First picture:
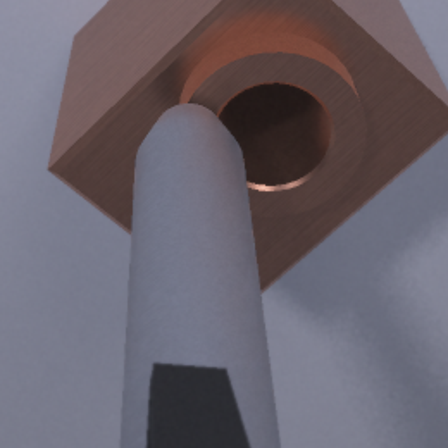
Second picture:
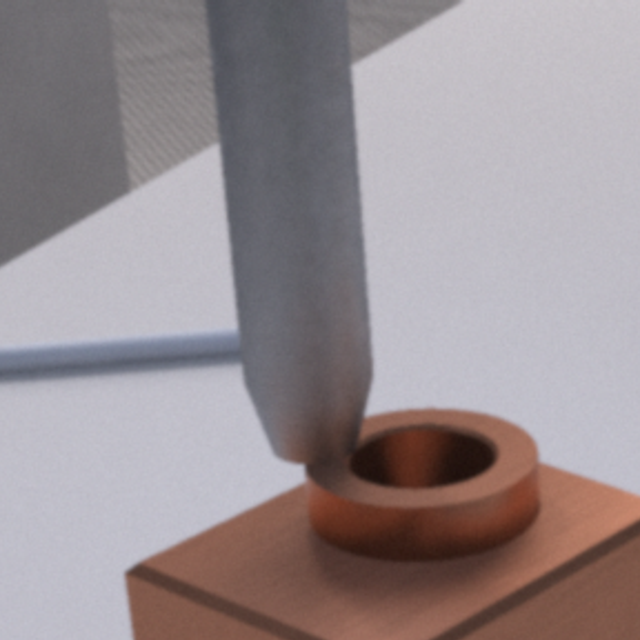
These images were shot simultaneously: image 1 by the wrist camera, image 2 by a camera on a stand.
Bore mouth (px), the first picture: (272, 137)
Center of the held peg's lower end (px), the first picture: (188, 133)
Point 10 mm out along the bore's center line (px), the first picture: (278, 165)
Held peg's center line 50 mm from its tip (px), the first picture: (195, 312)
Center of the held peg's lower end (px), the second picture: (315, 446)
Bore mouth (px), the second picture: (421, 455)
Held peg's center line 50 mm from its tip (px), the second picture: (286, 117)
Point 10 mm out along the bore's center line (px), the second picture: (417, 393)
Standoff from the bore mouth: 1.5 mm
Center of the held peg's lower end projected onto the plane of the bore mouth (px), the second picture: (315, 455)
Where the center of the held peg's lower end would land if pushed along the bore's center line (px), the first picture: (188, 129)

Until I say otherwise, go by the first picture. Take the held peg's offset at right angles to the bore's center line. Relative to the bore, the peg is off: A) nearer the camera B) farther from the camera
A

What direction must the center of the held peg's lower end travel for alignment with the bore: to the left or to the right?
Right

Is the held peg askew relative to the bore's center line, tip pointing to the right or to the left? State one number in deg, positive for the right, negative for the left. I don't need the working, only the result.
0
